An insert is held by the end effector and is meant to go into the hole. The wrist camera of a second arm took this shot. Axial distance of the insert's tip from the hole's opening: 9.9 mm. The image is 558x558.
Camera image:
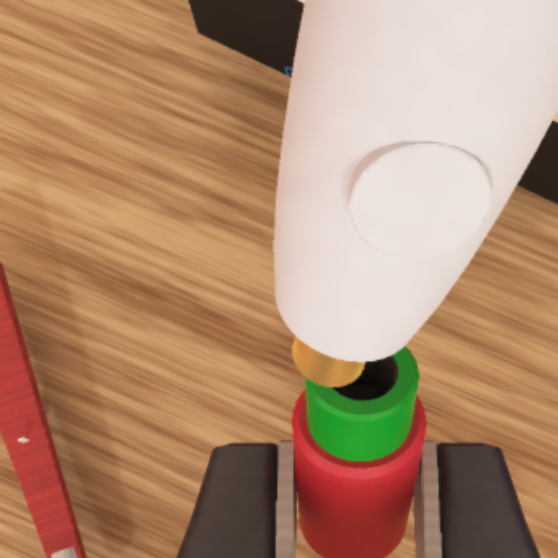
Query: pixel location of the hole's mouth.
(362, 370)

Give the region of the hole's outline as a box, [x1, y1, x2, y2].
[327, 343, 396, 399]

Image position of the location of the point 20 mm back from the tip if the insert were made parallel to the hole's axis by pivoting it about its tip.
(327, 110)

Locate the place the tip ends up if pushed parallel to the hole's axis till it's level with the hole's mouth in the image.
(327, 431)

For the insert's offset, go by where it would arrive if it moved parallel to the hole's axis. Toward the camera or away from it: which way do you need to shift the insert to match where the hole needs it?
Away

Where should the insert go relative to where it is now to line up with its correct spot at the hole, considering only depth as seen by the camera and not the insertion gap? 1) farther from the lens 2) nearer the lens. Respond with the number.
1

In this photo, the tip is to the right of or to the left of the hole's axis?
Left

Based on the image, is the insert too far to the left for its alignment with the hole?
Yes

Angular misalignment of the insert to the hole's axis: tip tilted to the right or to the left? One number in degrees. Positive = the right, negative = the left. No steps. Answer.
-13

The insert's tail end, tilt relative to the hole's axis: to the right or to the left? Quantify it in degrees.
Right, 13°
